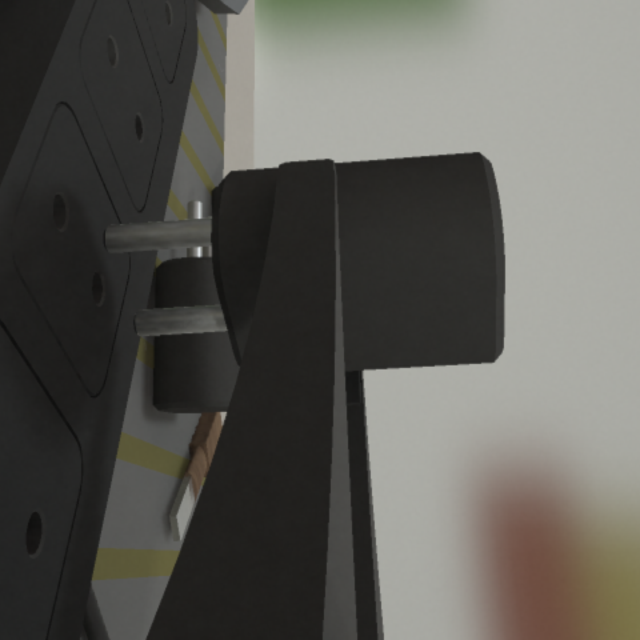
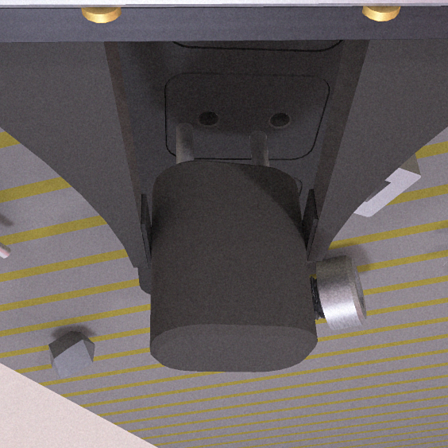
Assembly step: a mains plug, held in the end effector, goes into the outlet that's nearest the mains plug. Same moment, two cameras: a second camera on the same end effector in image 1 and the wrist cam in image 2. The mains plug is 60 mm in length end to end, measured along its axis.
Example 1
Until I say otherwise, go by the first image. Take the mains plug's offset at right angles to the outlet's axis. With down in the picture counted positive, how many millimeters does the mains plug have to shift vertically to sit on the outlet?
-5.5 mm
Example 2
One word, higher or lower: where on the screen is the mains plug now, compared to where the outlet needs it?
lower
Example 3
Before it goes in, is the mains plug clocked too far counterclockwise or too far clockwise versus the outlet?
clockwise
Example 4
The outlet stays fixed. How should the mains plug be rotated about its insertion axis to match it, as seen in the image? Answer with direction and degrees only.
counterclockwise 8 degrees
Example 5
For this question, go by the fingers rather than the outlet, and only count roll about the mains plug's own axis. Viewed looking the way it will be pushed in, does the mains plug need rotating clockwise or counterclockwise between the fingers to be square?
counterclockwise
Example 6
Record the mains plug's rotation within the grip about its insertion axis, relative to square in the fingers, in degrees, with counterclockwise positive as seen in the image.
-11°
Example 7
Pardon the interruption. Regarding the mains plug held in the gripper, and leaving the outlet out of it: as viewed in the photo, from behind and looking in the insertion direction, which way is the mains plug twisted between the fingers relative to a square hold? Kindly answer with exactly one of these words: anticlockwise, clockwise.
clockwise
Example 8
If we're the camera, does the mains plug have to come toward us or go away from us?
toward us
